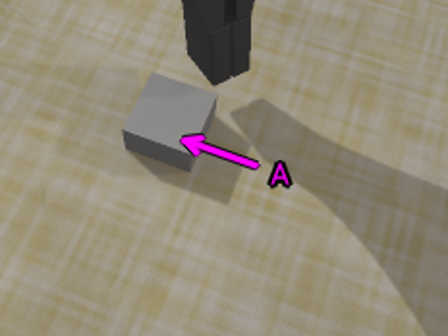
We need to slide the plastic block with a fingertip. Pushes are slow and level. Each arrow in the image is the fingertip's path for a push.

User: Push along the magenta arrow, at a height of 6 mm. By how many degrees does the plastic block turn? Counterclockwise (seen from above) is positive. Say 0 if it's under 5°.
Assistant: -25
